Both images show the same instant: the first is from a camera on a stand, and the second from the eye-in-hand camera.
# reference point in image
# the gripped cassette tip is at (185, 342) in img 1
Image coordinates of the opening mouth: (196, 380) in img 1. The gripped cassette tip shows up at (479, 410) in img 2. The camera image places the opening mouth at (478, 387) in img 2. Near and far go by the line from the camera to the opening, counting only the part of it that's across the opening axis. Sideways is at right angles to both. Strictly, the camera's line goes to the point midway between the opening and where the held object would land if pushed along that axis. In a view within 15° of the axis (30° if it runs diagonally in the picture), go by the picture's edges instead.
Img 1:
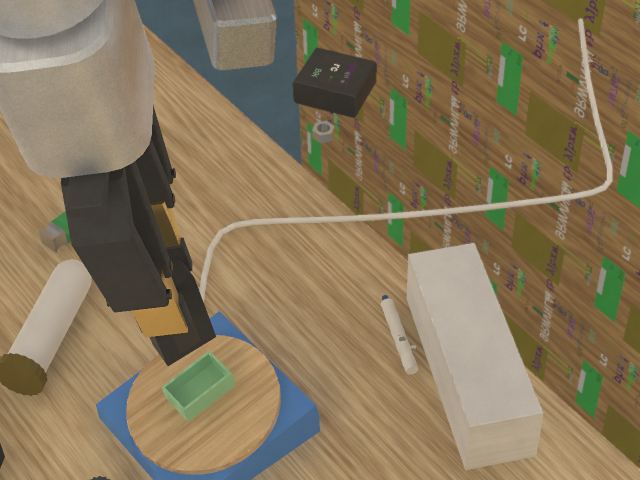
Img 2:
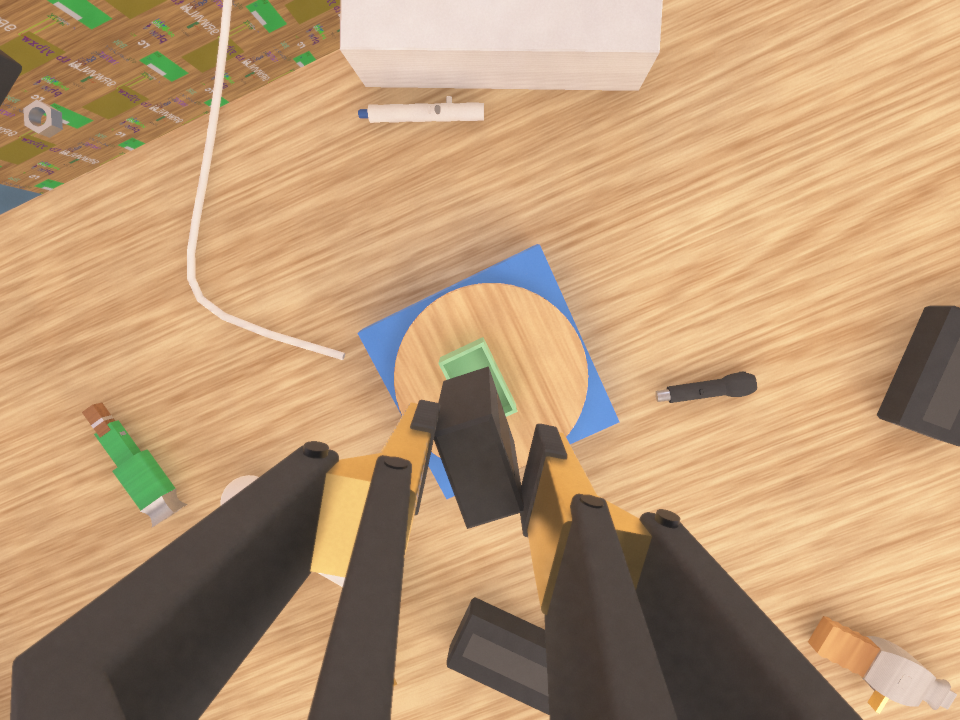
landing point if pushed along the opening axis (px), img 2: (479, 383)
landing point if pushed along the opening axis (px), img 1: (200, 379)
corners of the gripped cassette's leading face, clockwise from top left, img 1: (156, 346), (200, 319), (213, 337), (169, 365)
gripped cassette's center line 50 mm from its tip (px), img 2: (479, 470)
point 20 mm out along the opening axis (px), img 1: (187, 359)
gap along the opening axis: 35.4 mm
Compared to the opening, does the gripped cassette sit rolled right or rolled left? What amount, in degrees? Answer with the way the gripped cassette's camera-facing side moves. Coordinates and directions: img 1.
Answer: left, 7°
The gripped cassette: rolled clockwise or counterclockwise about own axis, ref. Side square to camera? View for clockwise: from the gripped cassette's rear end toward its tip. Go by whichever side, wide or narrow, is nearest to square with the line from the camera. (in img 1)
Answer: counterclockwise
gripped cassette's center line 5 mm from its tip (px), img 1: (182, 336)
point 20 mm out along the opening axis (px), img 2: (478, 402)
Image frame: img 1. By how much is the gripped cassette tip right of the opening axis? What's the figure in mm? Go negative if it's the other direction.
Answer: +1.9
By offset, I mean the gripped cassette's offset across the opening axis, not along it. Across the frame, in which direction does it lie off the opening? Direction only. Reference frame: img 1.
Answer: right
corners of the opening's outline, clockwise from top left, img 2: (443, 365), (481, 346), (512, 410), (474, 427)
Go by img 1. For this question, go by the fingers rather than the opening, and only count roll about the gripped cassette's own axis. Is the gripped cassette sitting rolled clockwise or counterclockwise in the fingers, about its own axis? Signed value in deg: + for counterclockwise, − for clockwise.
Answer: +30
